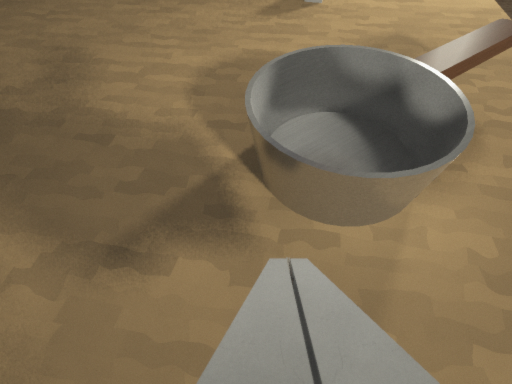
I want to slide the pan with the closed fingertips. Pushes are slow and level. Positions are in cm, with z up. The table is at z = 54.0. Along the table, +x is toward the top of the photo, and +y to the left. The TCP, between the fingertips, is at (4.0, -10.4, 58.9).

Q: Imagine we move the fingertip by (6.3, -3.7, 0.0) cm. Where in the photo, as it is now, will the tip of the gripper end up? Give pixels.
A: (349, 152)

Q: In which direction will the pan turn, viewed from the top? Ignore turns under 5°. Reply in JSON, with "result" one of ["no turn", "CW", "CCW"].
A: {"result": "no turn"}

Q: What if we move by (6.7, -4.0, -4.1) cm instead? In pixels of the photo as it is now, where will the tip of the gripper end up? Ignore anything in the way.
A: (337, 193)

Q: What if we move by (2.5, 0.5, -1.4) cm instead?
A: (272, 228)

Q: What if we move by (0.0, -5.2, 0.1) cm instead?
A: (418, 260)

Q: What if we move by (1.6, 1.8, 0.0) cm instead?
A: (245, 228)

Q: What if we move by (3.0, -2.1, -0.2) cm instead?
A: (327, 204)
